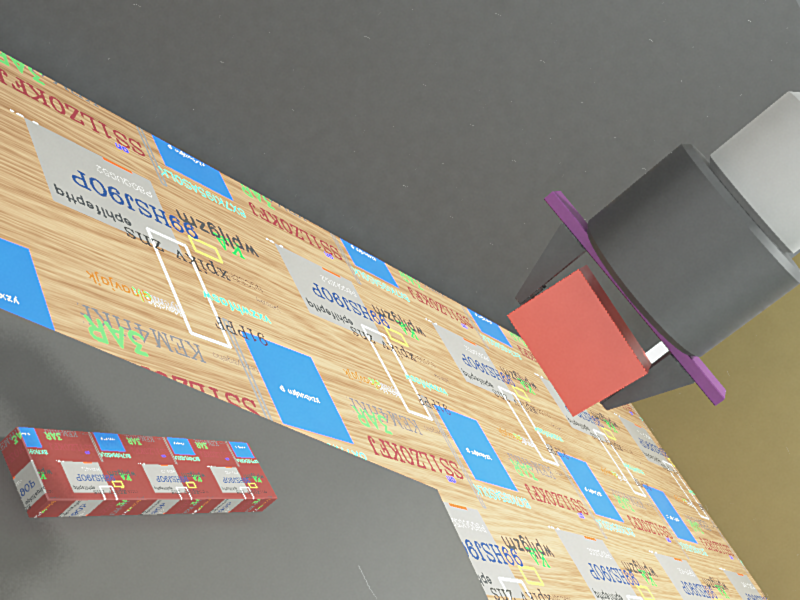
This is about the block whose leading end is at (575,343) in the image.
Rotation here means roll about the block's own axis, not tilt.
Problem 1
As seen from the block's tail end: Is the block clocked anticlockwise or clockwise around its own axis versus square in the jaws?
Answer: anticlockwise
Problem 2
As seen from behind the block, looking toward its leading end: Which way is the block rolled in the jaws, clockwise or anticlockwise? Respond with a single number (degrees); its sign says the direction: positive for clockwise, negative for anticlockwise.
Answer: -6
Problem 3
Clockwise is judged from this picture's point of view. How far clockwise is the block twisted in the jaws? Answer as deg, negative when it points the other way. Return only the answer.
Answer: 6
